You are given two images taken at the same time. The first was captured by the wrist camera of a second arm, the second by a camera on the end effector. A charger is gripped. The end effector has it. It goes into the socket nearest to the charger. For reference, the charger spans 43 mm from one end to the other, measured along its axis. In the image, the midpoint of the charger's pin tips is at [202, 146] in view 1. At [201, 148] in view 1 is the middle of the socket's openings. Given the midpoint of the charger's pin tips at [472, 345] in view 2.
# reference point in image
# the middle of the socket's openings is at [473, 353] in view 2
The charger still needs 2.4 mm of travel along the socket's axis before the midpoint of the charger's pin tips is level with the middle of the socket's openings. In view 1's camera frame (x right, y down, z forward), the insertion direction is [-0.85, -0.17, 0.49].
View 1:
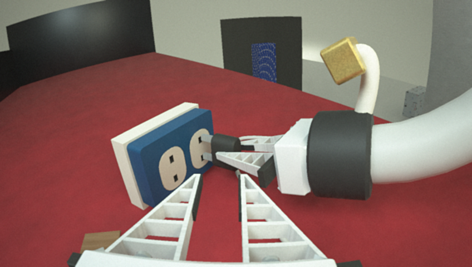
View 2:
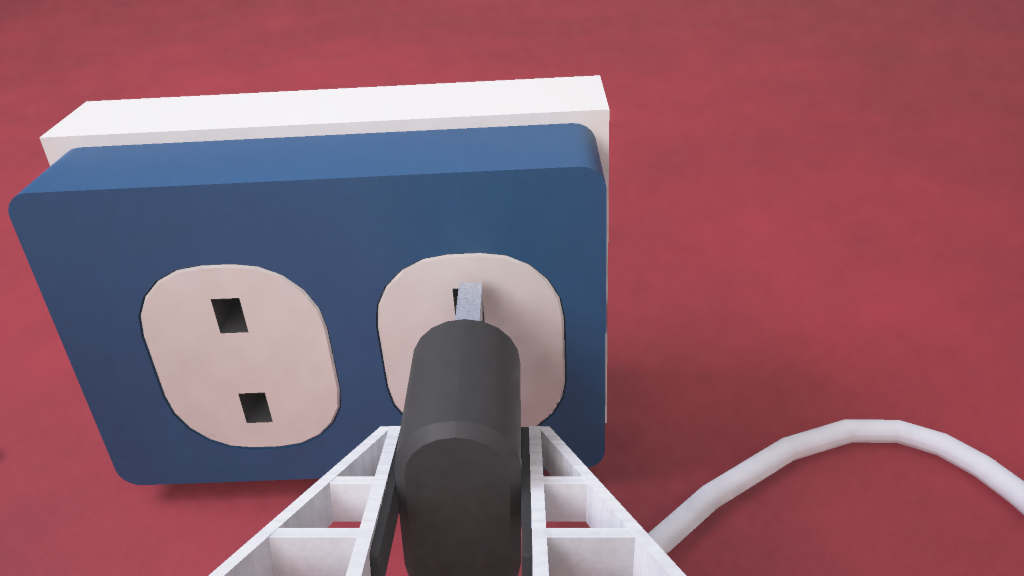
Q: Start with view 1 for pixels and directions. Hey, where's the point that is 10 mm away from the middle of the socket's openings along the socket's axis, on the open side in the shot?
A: [208, 150]
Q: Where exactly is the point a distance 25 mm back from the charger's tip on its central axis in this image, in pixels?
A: [222, 151]
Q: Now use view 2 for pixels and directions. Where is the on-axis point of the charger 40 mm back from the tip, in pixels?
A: [461, 509]
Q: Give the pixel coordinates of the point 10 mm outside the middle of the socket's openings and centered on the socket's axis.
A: [471, 387]
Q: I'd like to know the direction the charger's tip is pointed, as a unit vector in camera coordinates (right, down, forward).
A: [0.00, -0.54, 0.84]
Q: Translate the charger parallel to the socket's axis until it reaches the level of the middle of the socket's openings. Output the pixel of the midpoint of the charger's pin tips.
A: [473, 338]
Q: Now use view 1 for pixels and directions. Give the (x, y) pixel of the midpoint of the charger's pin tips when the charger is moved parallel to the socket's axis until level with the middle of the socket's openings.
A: [201, 145]
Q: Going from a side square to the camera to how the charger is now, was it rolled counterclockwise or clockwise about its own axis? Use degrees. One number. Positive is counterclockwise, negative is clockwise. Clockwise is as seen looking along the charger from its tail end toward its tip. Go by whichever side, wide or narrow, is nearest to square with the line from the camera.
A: +32
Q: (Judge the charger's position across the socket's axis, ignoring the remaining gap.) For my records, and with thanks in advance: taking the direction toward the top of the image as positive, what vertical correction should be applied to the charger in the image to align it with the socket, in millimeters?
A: -3 mm
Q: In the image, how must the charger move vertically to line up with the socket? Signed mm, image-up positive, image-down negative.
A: -3 mm
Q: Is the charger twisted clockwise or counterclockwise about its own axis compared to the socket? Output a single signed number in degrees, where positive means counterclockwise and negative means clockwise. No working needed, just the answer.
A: -3
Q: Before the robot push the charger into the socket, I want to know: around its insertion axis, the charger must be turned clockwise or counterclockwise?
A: Counterclockwise
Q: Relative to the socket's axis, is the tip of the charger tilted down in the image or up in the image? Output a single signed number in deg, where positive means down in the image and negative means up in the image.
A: 0
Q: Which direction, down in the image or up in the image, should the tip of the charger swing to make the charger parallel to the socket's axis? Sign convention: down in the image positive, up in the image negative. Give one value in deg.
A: 0
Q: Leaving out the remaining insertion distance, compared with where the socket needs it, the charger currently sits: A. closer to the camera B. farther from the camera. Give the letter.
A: A
